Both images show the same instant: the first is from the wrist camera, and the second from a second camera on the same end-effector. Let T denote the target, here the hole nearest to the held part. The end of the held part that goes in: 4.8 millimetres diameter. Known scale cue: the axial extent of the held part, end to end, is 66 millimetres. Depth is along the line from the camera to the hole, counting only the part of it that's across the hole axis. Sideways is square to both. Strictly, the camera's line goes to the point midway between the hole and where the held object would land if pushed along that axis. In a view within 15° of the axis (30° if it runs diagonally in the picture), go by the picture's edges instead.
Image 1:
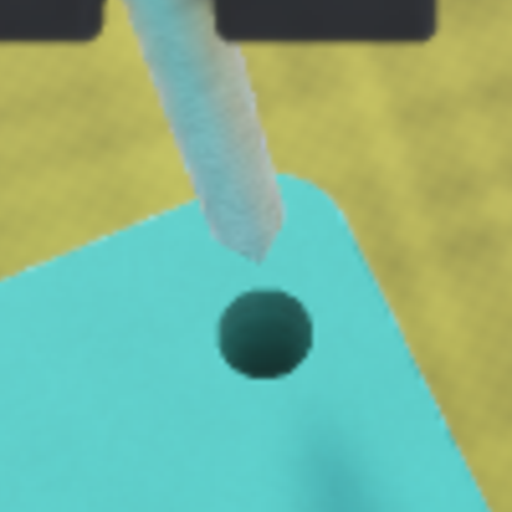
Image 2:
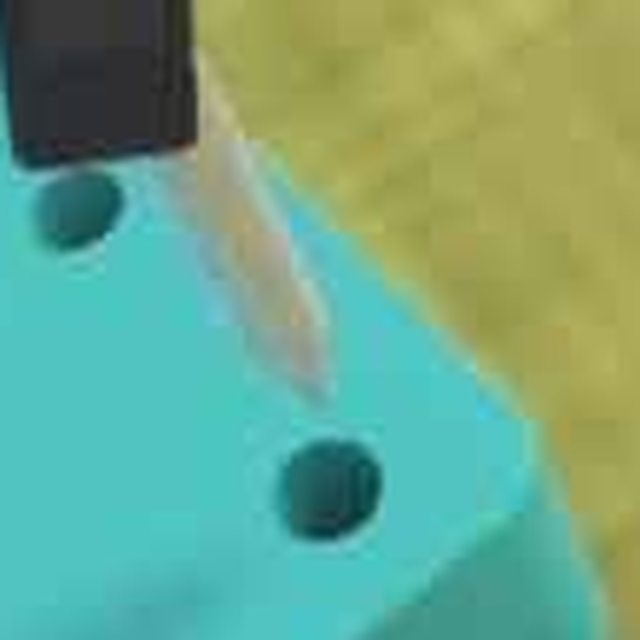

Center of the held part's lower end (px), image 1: x=259, y=257
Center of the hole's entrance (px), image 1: x=264, y=333
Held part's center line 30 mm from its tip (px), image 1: x=187, y=39
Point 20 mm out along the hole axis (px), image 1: x=249, y=221
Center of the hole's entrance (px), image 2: x=326, y=489
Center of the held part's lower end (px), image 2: x=321, y=403
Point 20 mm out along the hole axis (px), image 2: x=215, y=303
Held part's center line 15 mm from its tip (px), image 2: x=233, y=233
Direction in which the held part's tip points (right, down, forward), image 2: [0.30, 0.61, 0.73]
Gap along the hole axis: 9 mm
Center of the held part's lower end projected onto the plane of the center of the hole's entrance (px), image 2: x=363, y=477
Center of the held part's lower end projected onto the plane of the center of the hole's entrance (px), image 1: x=265, y=303
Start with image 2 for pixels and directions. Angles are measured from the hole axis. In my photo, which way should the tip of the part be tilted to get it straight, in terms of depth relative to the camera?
Away from the camera
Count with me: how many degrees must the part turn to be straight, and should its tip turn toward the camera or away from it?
4 degrees, away from the camera.
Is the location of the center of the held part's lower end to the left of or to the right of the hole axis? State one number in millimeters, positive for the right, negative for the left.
2
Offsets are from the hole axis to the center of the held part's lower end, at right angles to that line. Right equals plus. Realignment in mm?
-2 mm
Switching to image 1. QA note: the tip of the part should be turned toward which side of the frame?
Left
